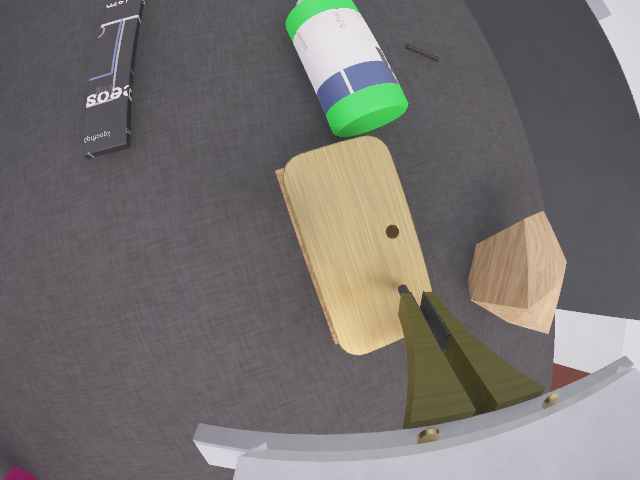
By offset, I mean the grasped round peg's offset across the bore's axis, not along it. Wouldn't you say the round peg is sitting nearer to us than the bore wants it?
No

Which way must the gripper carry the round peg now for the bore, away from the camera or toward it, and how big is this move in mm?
Toward the camera, 12 mm.

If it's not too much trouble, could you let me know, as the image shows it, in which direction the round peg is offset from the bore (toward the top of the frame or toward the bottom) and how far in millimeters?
Toward the bottom of the frame, 25 mm

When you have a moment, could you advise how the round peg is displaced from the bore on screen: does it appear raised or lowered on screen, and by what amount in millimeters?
Lowered, 25 mm
